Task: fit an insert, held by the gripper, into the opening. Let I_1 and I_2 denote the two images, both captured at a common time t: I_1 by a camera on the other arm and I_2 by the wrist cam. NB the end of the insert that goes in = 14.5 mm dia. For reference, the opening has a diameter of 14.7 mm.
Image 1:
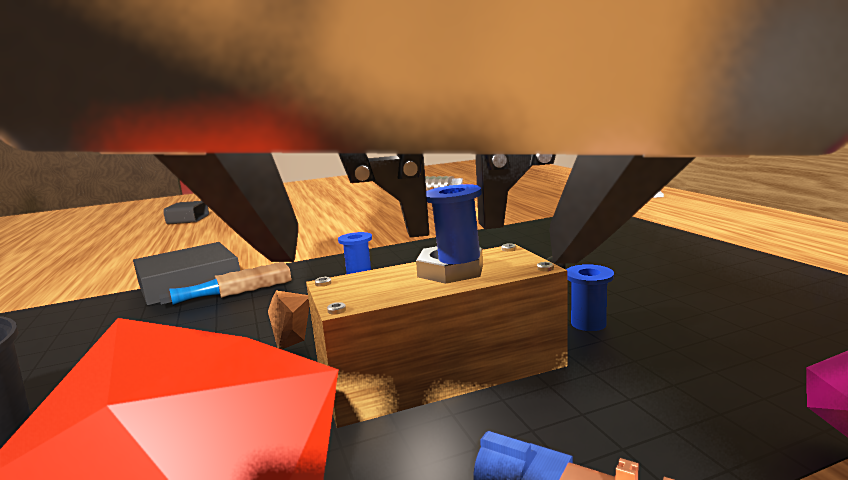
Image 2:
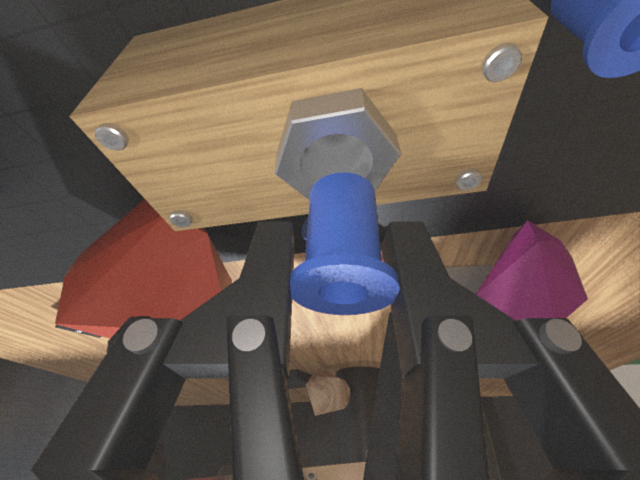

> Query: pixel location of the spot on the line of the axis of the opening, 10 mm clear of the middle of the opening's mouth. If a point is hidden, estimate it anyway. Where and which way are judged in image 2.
[338, 201]
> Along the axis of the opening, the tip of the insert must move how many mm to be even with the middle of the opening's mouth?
0.9 mm
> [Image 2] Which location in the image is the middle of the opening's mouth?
[335, 165]
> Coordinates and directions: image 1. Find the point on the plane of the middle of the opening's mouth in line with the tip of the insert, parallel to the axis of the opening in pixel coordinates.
[459, 259]
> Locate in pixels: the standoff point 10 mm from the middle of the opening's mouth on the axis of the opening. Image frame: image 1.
[448, 226]
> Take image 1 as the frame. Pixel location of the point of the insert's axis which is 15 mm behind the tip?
[454, 215]
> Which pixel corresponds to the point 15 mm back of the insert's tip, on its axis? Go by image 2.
[342, 253]
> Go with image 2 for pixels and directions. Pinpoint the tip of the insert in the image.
[342, 197]
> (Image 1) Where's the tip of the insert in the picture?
[459, 257]
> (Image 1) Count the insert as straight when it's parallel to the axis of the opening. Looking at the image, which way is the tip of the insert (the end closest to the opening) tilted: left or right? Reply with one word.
right
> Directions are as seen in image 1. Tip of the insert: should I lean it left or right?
Left.
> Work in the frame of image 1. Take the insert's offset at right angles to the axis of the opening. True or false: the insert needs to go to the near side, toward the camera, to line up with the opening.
False
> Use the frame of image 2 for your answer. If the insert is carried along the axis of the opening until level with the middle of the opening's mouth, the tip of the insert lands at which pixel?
[342, 194]
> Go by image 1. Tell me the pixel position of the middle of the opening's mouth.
[449, 253]
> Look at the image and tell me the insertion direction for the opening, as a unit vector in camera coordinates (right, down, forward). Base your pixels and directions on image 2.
[0.00, -0.81, 0.59]
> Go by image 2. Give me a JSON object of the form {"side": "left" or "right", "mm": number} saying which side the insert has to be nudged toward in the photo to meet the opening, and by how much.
{"side": "left", "mm": 0.9}
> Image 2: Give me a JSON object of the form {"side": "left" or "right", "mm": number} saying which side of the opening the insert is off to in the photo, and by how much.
{"side": "right", "mm": 0.9}
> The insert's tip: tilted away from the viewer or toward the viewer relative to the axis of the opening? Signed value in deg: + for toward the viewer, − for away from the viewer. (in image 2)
-0.6
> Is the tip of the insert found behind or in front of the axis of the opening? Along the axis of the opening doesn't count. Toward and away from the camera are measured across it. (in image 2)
Behind
